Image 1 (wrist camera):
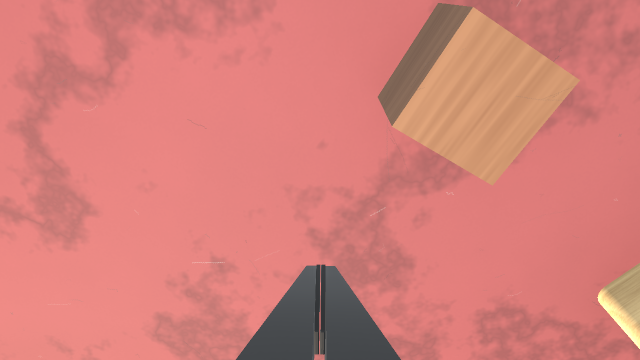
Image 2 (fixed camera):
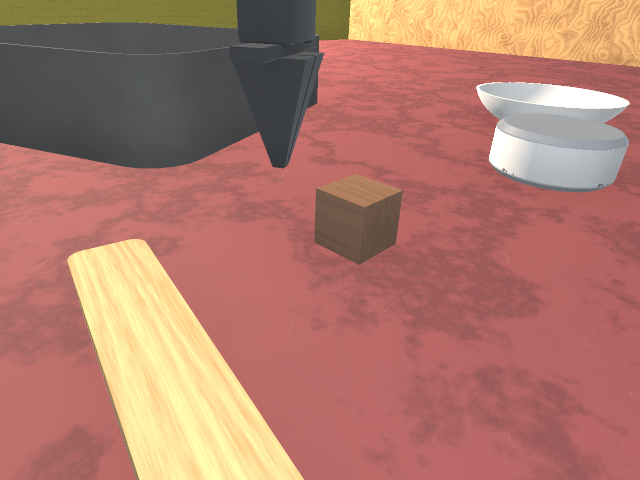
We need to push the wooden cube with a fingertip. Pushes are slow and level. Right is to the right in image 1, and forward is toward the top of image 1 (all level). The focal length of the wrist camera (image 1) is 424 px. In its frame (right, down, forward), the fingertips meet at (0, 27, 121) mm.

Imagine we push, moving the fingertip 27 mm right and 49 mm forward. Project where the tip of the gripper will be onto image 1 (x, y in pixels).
(435, 103)

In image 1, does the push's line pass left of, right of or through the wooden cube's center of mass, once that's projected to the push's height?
Left of it

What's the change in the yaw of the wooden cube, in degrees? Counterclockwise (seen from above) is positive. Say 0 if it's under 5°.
-21
